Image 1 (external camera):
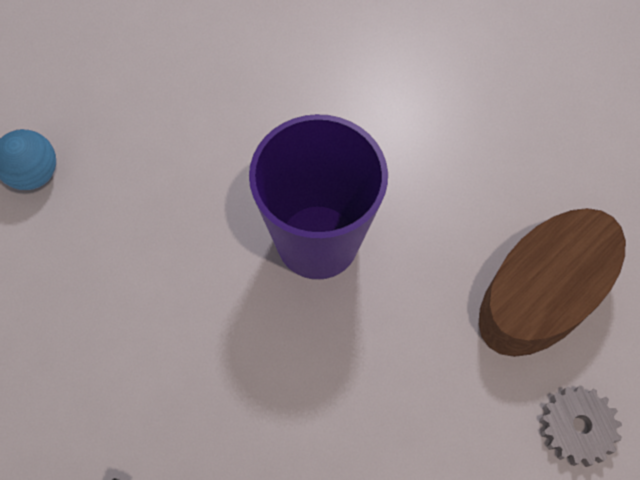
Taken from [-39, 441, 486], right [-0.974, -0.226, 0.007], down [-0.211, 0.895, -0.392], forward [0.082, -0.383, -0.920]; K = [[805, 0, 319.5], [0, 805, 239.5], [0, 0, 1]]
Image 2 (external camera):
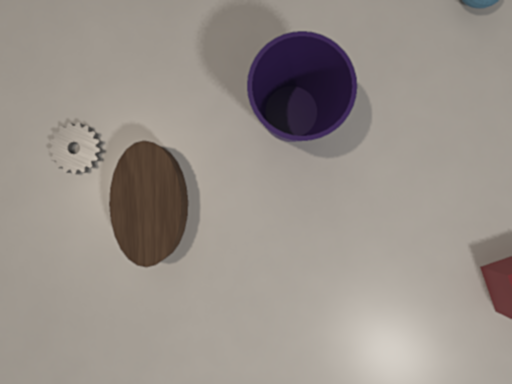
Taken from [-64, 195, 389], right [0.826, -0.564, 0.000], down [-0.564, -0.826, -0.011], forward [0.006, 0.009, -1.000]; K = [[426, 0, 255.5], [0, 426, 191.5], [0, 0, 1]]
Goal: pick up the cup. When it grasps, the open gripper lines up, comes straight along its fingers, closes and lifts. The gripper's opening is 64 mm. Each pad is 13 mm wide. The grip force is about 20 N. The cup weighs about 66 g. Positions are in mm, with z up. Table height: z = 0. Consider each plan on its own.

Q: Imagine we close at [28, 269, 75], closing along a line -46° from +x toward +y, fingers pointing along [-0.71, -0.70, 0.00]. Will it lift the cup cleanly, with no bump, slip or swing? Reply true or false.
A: false

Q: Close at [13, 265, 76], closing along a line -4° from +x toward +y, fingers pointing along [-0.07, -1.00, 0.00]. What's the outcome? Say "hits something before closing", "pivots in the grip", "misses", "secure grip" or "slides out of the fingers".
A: slides out of the fingers
